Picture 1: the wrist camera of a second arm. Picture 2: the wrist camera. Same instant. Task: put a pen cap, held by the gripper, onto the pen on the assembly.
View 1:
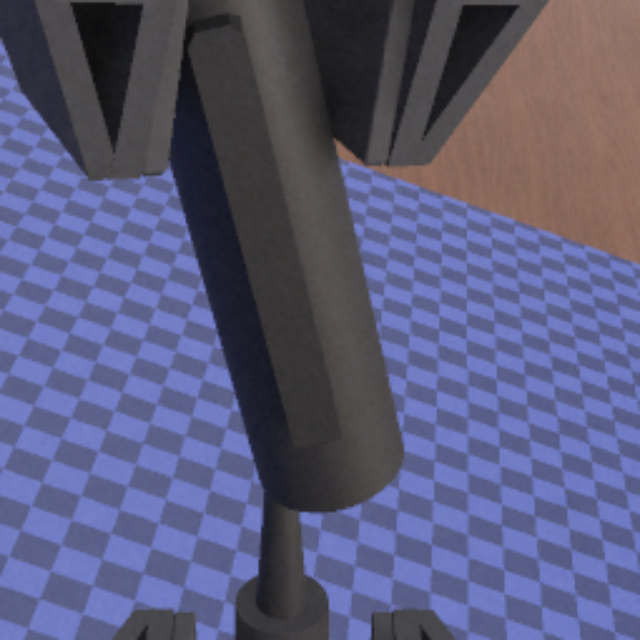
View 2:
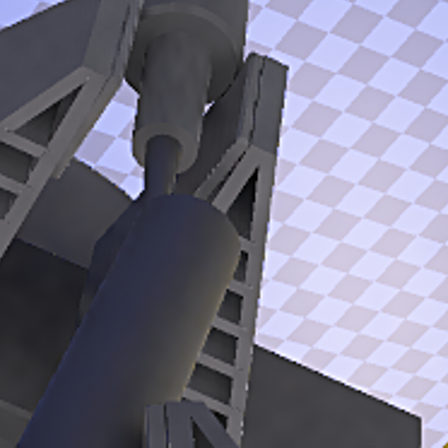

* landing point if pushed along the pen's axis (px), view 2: (190, 227)
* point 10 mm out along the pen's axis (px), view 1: (279, 344)
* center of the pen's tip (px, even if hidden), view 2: (152, 217)
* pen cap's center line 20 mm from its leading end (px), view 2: (104, 414)
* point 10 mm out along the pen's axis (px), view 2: (138, 304)
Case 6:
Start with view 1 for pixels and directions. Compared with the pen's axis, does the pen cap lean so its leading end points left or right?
right
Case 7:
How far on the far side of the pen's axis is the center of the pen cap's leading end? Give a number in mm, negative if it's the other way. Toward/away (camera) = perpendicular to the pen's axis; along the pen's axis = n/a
0.7
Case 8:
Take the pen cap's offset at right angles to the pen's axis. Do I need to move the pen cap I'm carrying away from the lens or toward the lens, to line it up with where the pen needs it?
I need to move it toward the lens.
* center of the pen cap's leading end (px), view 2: (189, 236)
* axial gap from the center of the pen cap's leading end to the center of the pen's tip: 1.0 mm
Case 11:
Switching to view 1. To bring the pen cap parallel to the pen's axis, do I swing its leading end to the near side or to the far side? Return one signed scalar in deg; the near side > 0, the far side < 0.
4.3
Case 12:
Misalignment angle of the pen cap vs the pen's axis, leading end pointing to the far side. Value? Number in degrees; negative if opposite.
4.3
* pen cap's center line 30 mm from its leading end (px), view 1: (220, 25)
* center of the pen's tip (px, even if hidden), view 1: (280, 485)
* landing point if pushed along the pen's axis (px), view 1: (332, 478)
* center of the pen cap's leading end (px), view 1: (332, 464)
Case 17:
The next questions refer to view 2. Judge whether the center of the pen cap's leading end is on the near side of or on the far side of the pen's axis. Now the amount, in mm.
far side, 0.5 mm
